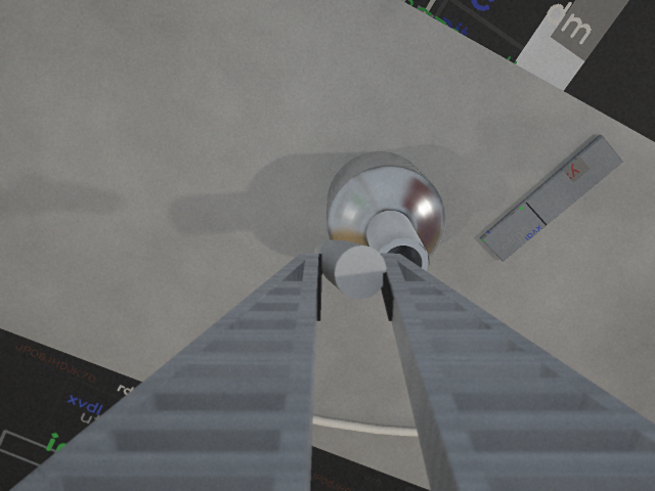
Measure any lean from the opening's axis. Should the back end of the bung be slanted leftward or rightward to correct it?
It should be slanted leftward.
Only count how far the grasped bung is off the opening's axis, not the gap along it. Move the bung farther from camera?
Yes
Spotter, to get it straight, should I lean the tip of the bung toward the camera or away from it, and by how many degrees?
Toward the camera, 11°
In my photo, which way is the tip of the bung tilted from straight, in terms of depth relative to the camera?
Away from the camera
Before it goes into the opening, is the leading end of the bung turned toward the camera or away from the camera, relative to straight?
away
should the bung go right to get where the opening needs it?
yes
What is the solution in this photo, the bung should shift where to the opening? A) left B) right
B
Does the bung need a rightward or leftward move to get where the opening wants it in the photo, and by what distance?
Rightward, 21 mm
